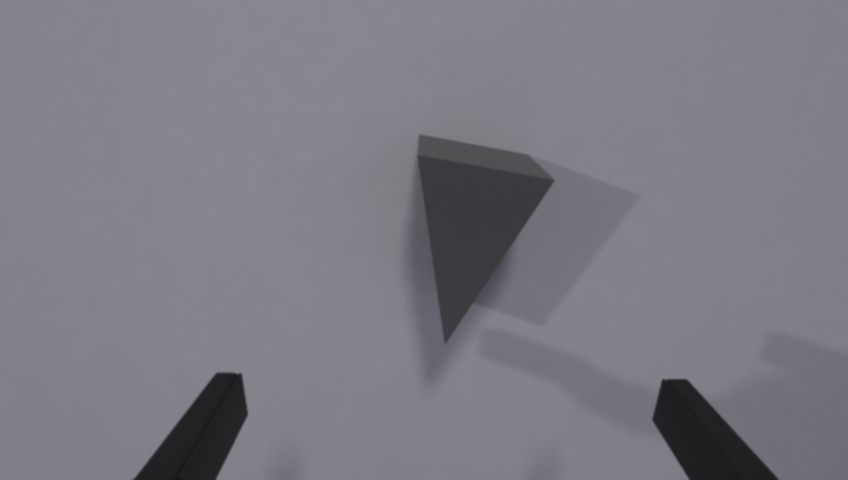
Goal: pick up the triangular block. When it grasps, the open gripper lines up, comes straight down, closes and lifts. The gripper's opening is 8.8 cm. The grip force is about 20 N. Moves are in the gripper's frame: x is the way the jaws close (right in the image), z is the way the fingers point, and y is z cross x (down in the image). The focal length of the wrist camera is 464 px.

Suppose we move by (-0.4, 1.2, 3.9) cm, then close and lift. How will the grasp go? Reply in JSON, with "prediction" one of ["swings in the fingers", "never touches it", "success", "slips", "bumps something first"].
{"prediction": "never touches it"}

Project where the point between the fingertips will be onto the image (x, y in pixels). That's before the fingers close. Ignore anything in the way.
(430, 342)

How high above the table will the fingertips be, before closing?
1.8 cm

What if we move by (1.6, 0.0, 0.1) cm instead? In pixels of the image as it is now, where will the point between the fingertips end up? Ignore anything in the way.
(527, 395)

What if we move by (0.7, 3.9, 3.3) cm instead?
(464, 426)

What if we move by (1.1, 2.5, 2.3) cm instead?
(483, 413)
